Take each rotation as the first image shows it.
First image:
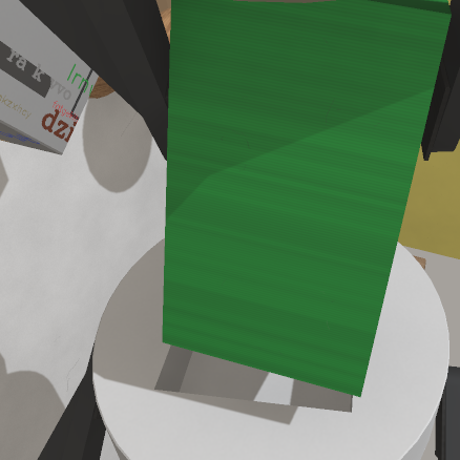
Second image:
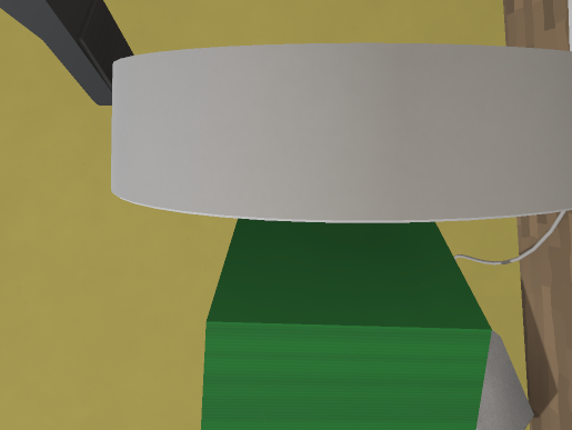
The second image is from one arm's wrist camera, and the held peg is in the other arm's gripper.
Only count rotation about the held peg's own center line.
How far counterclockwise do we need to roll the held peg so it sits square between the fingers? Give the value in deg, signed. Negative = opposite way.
13.3
